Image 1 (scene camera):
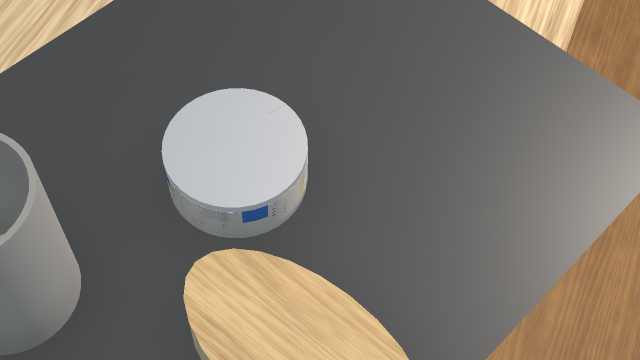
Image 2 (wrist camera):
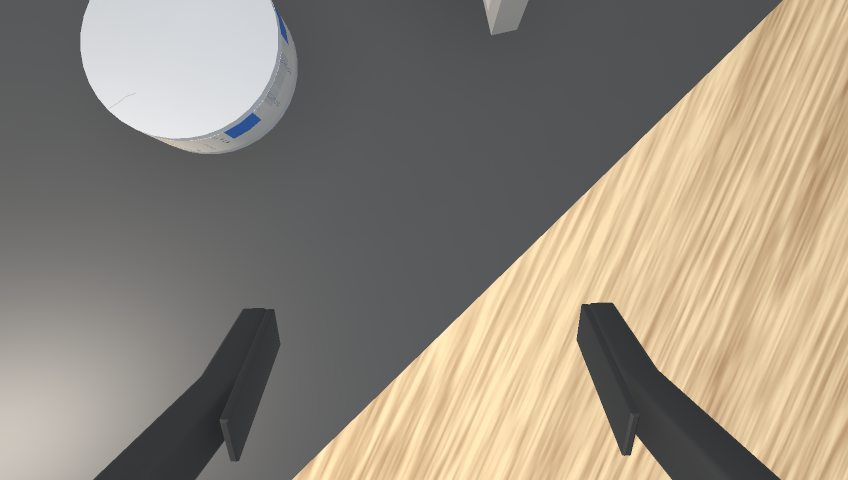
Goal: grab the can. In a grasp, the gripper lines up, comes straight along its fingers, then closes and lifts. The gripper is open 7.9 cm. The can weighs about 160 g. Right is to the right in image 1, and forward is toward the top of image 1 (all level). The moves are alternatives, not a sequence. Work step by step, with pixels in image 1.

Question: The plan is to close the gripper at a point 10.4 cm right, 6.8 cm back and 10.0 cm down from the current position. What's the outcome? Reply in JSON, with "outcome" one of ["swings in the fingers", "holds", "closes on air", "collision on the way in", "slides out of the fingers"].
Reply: Open fingertips: (167, 106) and (295, 104)
Their height above the table: 2.1 cm
Way in: clear.
The fingers overlap it by 1.3 cm from their tips.
They meet a corner or a slope.
That's too steep for friction to hold.
Answer: {"outcome": "slides out of the fingers"}

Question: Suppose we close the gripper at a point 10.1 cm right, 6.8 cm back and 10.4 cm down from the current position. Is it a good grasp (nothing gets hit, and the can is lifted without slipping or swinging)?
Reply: Open fingertips: (163, 111) and (290, 108)
Their height above the table: 1.7 cm
Way in: clear.
The fingers overlap it by 1.6 cm from their tips.
They only catch its edge, so the first finger pushes it aside.
Answer: No
